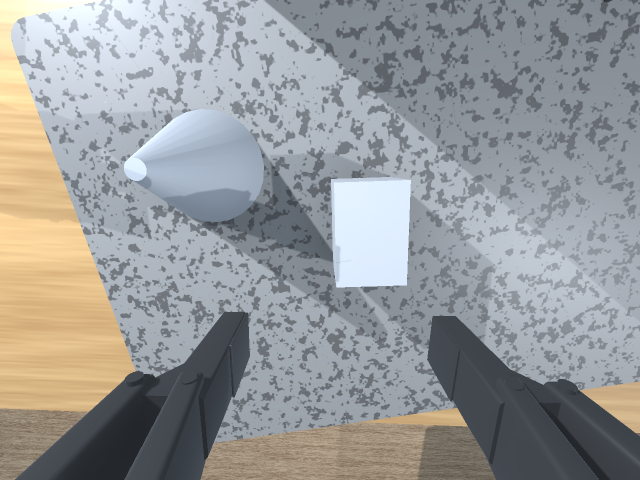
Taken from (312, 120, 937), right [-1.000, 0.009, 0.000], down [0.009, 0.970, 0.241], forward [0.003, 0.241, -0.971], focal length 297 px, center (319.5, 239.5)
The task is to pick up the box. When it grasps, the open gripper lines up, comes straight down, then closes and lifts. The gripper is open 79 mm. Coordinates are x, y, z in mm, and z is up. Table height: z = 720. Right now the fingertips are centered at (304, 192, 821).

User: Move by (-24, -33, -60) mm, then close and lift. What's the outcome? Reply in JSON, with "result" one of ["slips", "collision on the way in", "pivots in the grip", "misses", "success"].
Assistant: {"result": "success"}
